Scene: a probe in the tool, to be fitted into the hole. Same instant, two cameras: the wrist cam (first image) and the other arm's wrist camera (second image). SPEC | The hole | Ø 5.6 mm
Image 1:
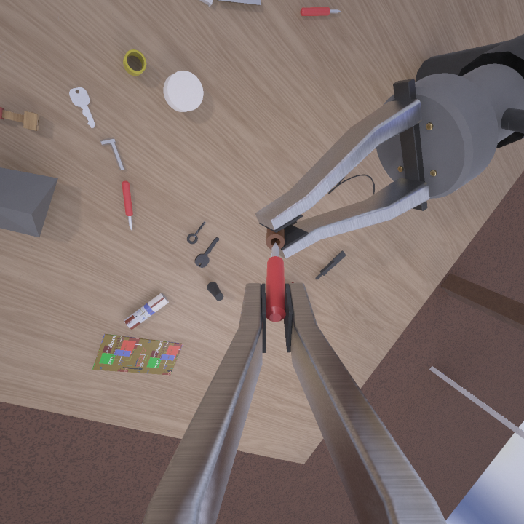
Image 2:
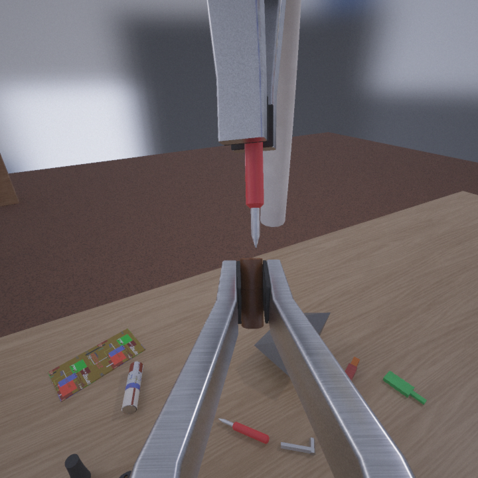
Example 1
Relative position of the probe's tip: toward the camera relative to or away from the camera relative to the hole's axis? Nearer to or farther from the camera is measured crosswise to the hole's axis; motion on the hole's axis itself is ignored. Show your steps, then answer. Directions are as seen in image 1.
Image 1: tip at [275, 243], hole at [275, 242]
Image 2: tip at [255, 247], hole at [251, 258]
Let g be the gap along the axis, d the offset away from image 1's camera, and s the offset to the right in image 1
s ≈ 0.1 mm
In image 1 it looks 0.5 mm out along the axis: 0.5 g + 0.87 d = 0.5
In image 2 it looks 5.6 mm out along the axis: 1.0 g + 0.02 d - 0.07 s = 5.6
Solving: g = 5.7 mm, d = -2.7 mm
Answer: toward

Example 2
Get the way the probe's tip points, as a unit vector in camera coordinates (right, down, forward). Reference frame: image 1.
[0.04, -0.55, 0.84]

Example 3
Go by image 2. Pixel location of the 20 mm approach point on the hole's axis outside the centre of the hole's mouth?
[250, 219]

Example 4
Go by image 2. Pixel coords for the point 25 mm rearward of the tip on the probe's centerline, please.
[254, 197]

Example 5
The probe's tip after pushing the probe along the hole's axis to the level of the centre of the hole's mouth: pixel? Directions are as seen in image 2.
[256, 258]

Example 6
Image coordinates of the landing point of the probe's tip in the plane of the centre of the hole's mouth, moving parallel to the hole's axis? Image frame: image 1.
[275, 238]
